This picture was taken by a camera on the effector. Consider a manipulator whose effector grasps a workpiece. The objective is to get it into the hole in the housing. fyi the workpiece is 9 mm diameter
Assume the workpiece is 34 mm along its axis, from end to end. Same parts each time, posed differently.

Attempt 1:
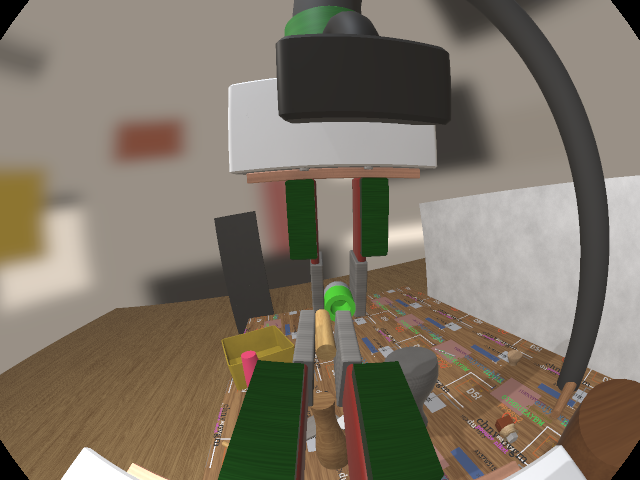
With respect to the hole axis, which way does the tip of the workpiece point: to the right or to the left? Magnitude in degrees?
Left, 2.3 degrees
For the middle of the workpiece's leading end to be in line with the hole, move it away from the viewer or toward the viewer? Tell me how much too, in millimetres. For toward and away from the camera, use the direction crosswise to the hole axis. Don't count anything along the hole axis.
Away, 2 mm
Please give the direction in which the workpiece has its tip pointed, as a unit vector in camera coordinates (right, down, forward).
[-0.05, -0.17, 0.98]
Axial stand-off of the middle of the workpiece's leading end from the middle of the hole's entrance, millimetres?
9 mm

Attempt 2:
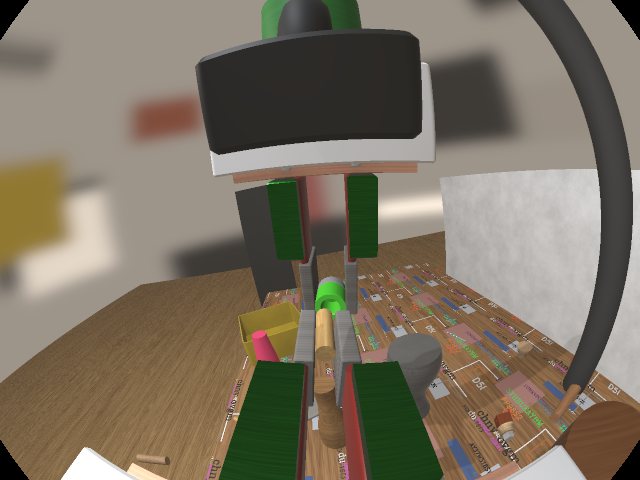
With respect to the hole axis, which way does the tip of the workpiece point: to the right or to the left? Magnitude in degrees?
Left, 4.2 degrees
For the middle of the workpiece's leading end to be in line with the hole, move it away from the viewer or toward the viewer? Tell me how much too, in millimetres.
Away, 1 mm
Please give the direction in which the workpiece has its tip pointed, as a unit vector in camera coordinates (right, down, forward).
[0.00, -0.20, 0.98]
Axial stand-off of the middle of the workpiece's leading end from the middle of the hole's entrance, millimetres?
10 mm

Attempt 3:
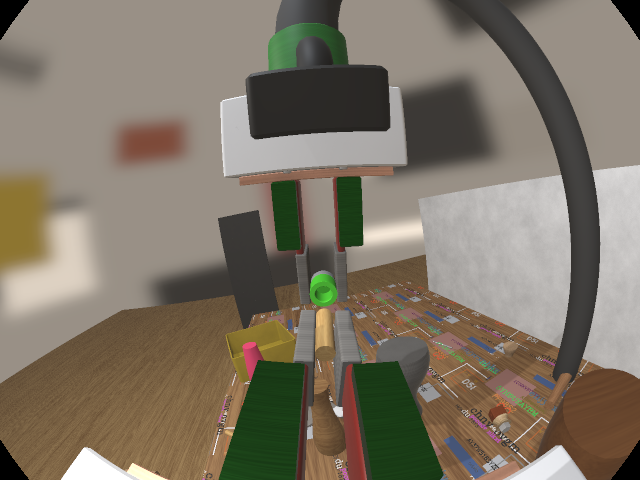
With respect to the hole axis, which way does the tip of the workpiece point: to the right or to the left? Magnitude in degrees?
0.0 degrees
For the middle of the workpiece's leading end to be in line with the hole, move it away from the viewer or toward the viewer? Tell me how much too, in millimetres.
0 mm
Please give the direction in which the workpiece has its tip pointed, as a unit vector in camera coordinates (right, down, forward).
[0.00, -0.20, 0.98]
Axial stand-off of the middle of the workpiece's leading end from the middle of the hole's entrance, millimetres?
28 mm

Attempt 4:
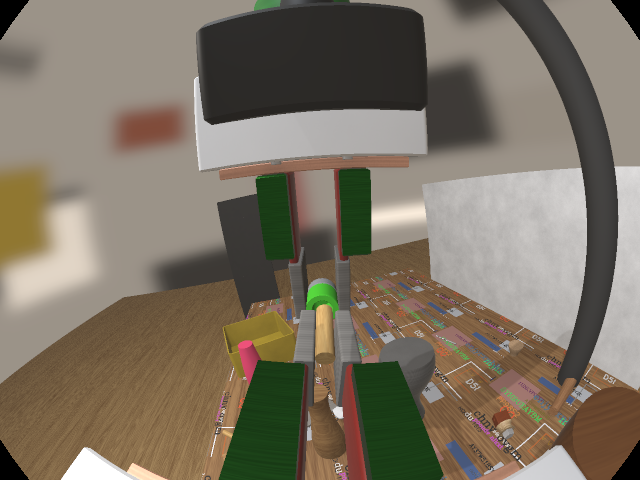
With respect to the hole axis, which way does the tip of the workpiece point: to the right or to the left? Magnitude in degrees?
Right, 0.3 degrees
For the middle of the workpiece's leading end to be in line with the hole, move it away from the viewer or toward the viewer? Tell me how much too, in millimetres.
Away, 1 mm
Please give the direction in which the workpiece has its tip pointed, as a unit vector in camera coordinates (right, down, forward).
[0.01, -0.38, 0.92]
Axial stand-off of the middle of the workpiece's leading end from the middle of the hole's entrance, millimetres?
3 mm

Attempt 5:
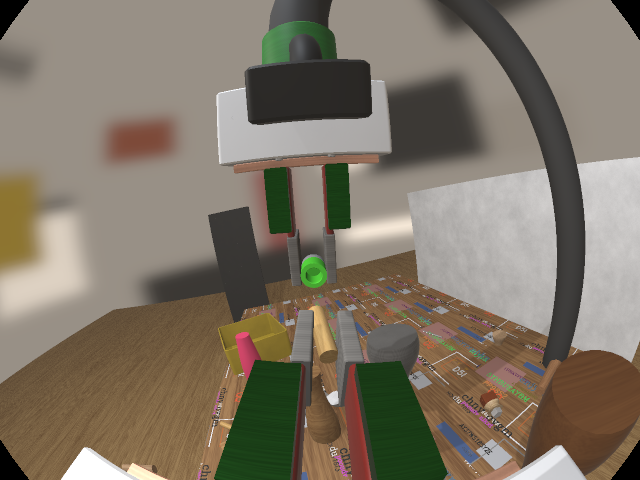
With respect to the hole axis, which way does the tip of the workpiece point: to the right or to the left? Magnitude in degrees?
Left, 8.3 degrees
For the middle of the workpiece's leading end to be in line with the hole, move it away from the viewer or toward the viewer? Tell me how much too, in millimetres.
Toward, 6 mm
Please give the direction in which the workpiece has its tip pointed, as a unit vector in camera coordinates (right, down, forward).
[-0.19, -0.33, 0.92]
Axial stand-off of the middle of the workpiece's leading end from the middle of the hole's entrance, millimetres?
40 mm

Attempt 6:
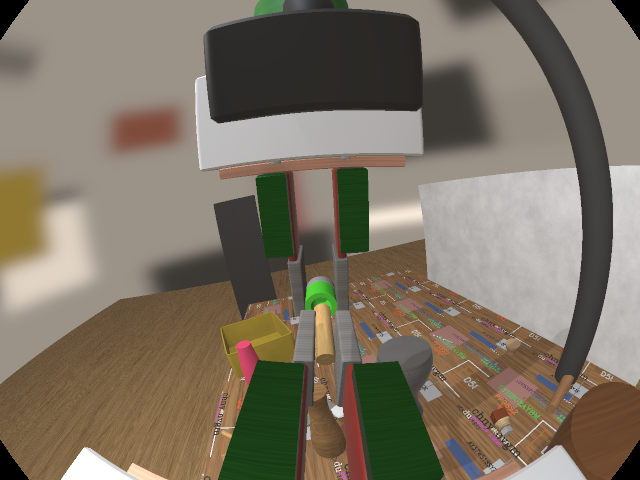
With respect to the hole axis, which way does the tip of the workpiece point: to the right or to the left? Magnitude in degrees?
Left, 1.5 degrees
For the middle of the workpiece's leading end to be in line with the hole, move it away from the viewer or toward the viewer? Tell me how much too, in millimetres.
Away, 2 mm
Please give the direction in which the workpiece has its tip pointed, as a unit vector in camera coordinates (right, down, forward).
[-0.04, -0.42, 0.90]
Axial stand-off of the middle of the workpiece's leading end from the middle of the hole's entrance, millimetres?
6 mm
